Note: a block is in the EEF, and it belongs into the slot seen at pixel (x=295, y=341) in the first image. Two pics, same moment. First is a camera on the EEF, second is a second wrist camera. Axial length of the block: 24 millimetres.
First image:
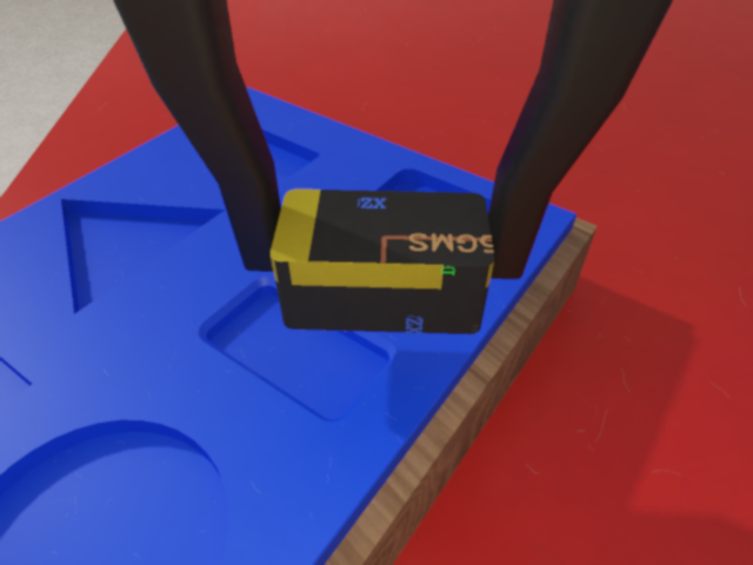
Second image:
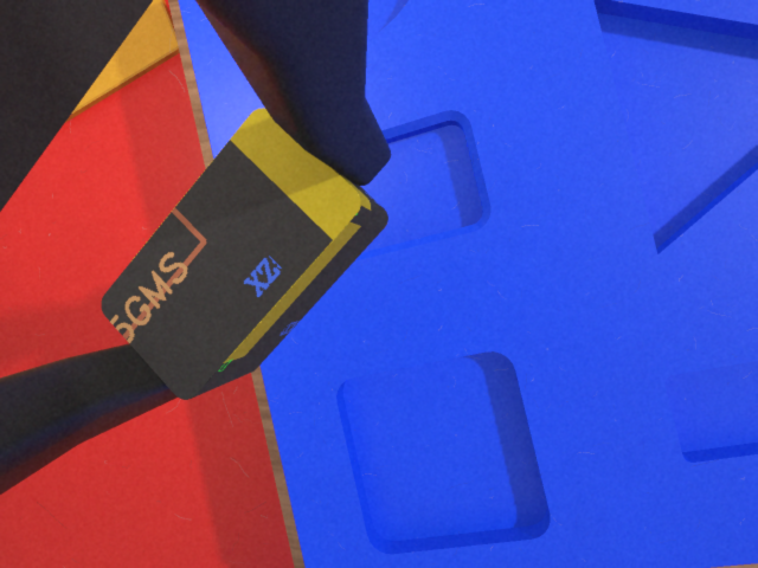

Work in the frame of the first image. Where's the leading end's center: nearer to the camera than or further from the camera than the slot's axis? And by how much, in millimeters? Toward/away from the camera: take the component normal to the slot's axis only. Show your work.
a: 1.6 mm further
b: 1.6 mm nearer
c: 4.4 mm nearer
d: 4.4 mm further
The first image: leading end at (382, 293), slot at (295, 341)
The second image: leading end at (278, 260), slot at (377, 193)
Let g be the gap along the axis, d the offset away from the first image's camera, and s the offset to the right in the first image
s ≈ 25.5 mm
In the first image it looks 8.9 mm out along the axis: 0.63 g + 0.77 d - 0.09 s = 8.9
In the second image it looks 10.3 mm out along the axis: 0.26 g - 0.96 d = 10.3
Solving: g = 23.2 mm, d = -4.4 mm
Answer: c
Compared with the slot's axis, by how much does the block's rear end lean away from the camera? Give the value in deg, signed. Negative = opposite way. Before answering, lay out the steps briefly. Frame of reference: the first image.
Leading end at (382, 293)
20 mm back along its center line: (383, 237)
If it were straight, that would be at (383, 237)
The difference has a component of 0.3 px nearer to the camera
At about 2.71 px/mm, that's 0.3 / 2.71 = 0.1 mm
Its rear end leans asin(0.1 / 20) = 0° that way
Answer: 0
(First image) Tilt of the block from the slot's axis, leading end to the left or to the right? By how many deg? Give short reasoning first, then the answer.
Leading end at (382, 293)
20 mm back along its center line: (383, 237)
If it were straight, that would be at (383, 237)
The difference has a component of 0.7 px to the left
At about 4.07 px/mm, that's 0.7 / 4.07 = 0.2 mm
Its rear end leans asin(0.2 / 20) = 1° that way, so its leading end points to the right
Answer: Right, 1°
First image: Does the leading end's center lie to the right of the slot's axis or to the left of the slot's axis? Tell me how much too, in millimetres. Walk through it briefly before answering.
Leading end at (382, 293), slot at (295, 341)
Gap along the axis ≈ 23.0 mm
Pushed straight in, it lands at (382, 346)
Its miss has a component of 85.5 px to the right
Scale that way ≈ 3.36 px/mm
Offset = 85.5 / 3.36 = 25.4 mm
Answer: Right, 25.4 mm
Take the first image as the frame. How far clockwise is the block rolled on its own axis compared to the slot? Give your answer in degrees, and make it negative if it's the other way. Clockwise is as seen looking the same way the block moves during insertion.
-33
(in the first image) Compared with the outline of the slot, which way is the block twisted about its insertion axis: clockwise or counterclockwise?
It's twisted counterclockwise.
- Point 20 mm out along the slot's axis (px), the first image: (289, 295)
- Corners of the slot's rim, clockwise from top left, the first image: (199, 331), (264, 277), (394, 351), (334, 420)
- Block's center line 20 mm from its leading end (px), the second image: (233, 257)
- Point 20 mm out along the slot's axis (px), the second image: (358, 180)
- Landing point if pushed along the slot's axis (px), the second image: (313, 261)
